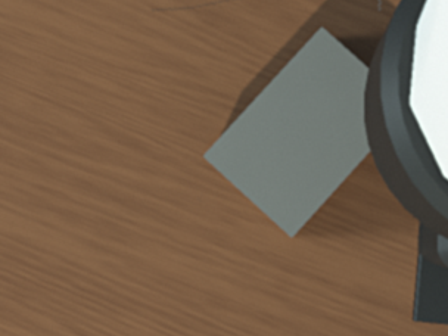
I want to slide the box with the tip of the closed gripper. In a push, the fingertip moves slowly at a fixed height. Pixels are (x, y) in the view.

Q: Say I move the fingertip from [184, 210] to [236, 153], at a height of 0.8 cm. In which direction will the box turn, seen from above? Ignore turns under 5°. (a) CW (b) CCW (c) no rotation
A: a
